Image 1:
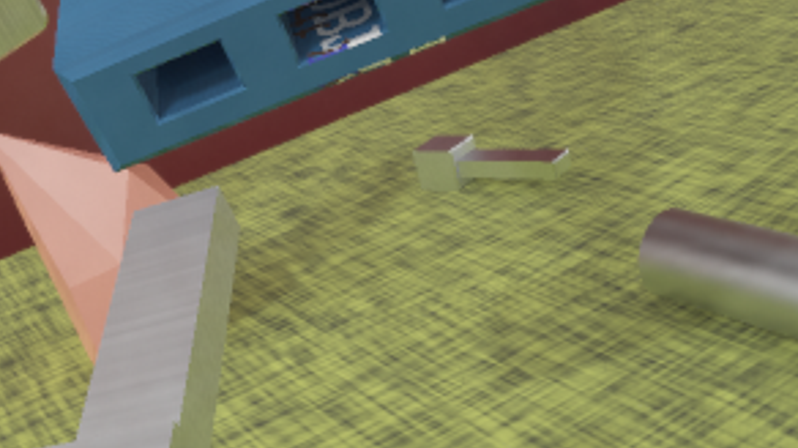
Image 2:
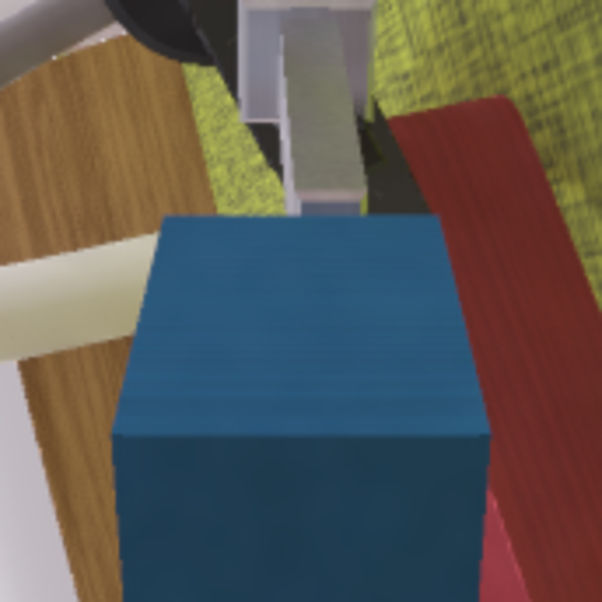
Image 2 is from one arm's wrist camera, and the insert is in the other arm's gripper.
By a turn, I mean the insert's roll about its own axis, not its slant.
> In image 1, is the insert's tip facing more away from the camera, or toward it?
away
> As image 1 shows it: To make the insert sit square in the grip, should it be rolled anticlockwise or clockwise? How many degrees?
clockwise, 27.2°
